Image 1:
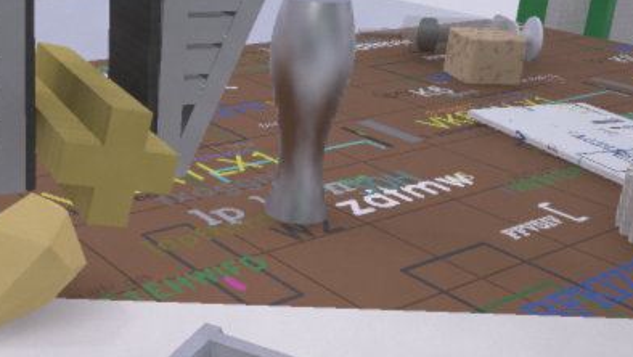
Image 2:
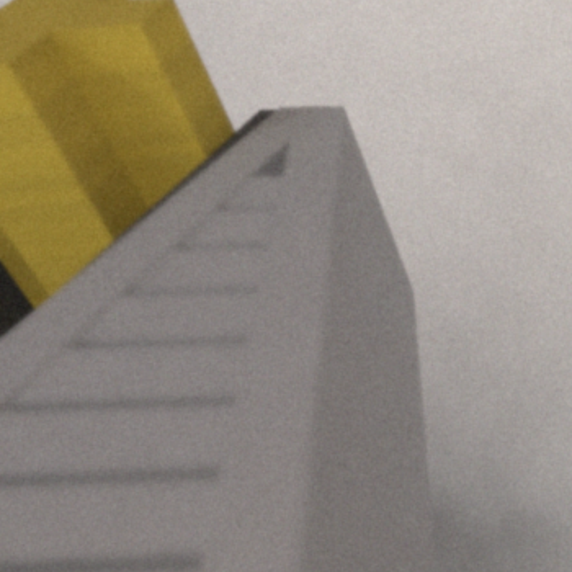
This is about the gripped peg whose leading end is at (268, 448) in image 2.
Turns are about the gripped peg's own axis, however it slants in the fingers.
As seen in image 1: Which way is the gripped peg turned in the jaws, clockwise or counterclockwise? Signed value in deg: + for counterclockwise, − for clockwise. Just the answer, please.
-12
